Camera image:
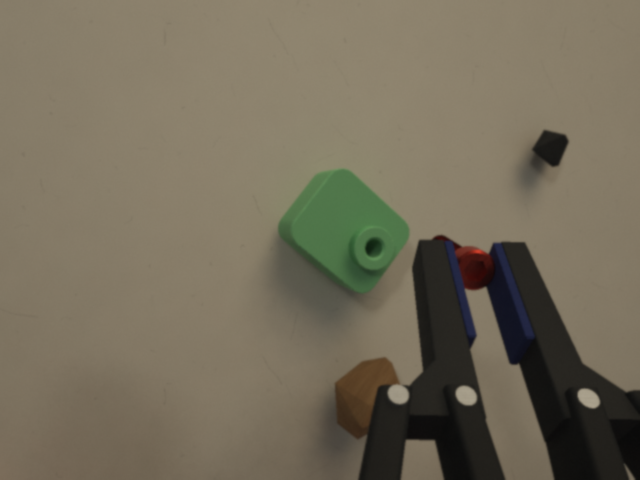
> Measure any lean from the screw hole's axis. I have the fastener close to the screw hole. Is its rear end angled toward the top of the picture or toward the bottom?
Bottom

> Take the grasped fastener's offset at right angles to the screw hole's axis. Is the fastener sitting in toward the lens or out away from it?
in

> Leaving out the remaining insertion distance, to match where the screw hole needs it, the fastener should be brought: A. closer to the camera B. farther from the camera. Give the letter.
B

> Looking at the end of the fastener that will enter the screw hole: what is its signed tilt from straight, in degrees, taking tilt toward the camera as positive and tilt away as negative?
-17°

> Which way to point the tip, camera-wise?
Toward the camera.

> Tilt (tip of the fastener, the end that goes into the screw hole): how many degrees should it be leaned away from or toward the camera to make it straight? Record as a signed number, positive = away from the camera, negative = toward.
-17°

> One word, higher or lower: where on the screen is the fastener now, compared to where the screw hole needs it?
higher

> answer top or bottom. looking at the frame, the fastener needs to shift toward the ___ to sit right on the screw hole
bottom

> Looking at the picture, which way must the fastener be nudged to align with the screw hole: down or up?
Down
